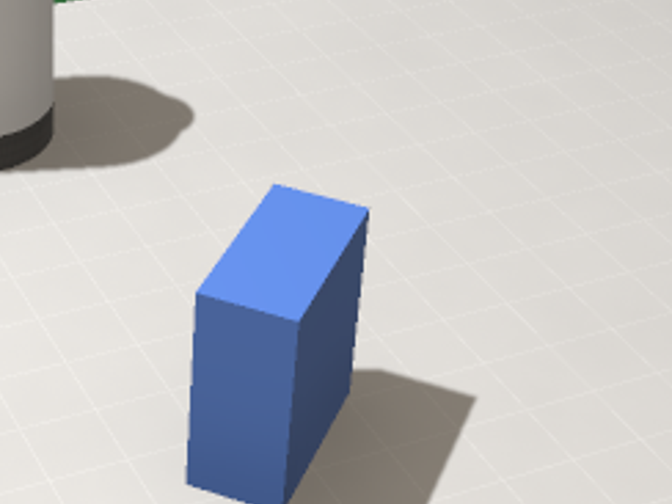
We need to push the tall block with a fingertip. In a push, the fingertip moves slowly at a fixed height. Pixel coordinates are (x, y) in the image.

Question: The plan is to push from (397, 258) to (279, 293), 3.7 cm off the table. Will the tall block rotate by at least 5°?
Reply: Yes.
